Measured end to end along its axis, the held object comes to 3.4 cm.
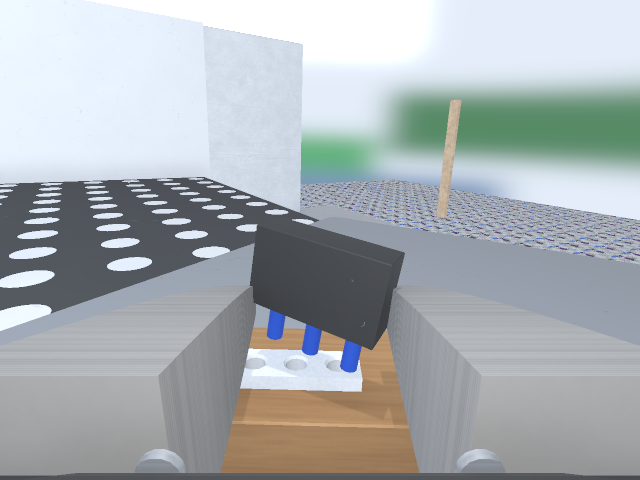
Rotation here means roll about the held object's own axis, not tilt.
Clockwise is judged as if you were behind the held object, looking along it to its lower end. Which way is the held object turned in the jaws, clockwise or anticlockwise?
clockwise
